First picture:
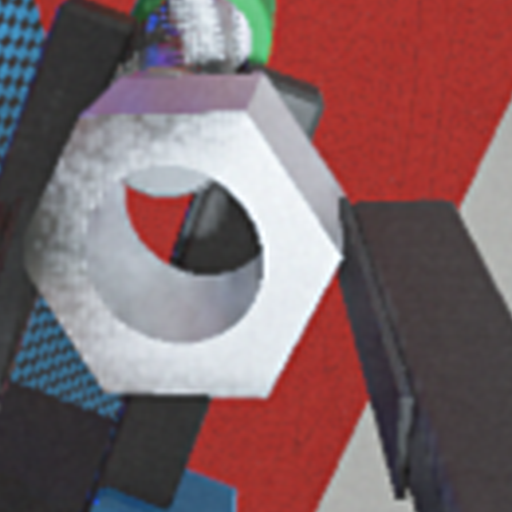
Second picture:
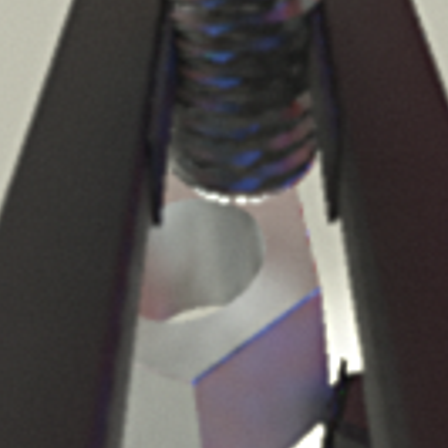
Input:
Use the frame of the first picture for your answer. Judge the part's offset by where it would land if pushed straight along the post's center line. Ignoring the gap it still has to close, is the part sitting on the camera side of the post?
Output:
No
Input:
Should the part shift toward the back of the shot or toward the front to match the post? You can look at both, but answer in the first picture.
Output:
Toward the front
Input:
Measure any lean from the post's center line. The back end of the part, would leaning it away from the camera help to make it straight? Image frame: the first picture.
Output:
Yes
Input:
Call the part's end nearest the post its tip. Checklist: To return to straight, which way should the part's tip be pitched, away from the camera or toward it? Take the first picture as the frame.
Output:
The tip should be pitched 3° toward the camera.
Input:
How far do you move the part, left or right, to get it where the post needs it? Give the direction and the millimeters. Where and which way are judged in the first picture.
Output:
7 mm left
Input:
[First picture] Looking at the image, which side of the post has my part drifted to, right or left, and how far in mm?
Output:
Right, 7 mm
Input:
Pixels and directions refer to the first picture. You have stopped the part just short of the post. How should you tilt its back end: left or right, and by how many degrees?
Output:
Right, 6°
